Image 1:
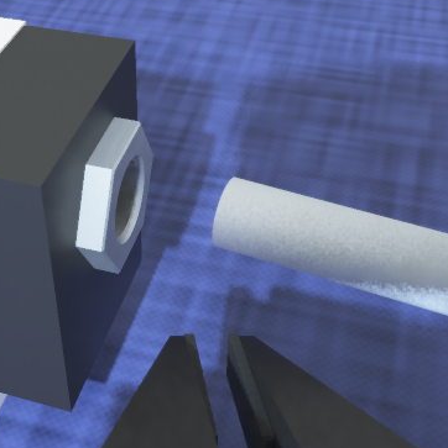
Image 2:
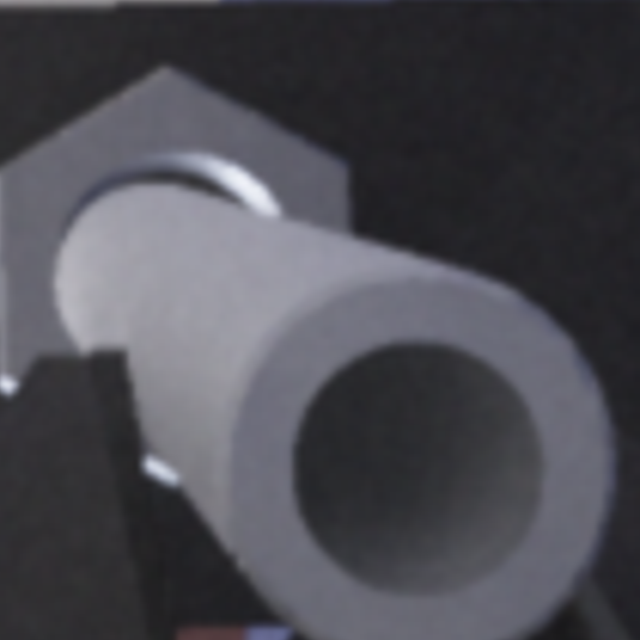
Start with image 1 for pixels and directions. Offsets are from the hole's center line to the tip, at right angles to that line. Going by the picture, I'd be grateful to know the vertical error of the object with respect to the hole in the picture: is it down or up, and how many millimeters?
Up, 1.2 mm

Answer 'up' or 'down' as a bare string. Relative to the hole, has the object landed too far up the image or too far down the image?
up

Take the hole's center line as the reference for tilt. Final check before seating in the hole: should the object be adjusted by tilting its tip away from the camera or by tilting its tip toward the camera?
It should be adjusted by tilting its tip 5° toward the camera.

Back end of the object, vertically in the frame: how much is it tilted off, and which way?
5°, down

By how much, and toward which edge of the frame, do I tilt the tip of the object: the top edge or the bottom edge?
5° toward the bottom edge

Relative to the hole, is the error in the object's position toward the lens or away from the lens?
Toward the lens
